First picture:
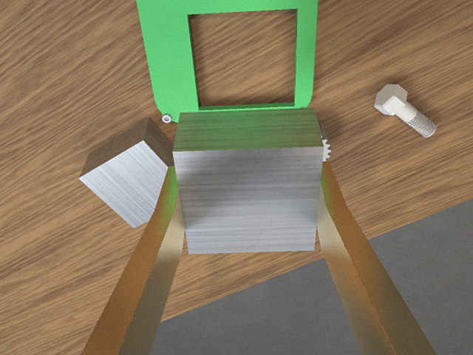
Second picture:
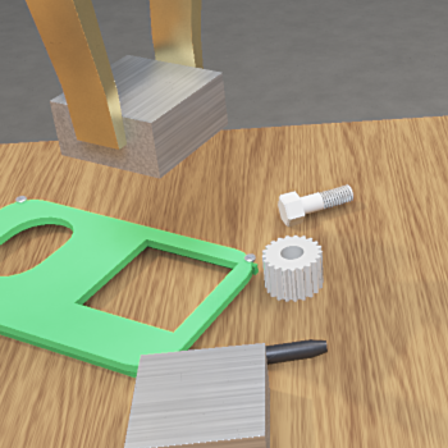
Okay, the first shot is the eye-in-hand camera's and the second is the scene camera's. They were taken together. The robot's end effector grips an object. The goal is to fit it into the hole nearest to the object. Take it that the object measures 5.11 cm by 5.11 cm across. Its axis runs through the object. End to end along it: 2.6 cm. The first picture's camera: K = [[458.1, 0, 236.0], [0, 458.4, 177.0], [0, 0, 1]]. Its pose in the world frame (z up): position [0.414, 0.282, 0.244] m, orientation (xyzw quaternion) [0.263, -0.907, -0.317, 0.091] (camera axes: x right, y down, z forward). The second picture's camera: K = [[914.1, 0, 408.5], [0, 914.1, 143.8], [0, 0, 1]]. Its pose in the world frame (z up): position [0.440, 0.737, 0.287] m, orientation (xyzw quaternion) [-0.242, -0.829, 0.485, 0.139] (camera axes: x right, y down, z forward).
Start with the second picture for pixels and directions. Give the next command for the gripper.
Shift the object 6 mm left and 5 mm away from the camera. Then push it straight in.
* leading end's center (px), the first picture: [248, 163]
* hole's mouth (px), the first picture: [244, 63]
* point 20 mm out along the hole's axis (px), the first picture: [245, 80]
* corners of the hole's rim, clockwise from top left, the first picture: [187, 14], [297, 8], [294, 106], [198, 110]
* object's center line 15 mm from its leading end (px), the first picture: [249, 186]
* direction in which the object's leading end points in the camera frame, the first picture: [0.00, -0.62, 0.78]
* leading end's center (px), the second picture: [147, 139]
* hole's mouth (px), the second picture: [158, 282]
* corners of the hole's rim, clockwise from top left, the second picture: [74, 303], [146, 239], [239, 263], [173, 332]
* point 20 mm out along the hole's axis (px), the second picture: [153, 249]
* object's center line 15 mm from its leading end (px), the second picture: [142, 109]
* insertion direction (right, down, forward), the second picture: [0.01, 0.87, 0.49]
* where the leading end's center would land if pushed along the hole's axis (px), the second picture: [171, 285]
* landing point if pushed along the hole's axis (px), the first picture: [245, 75]
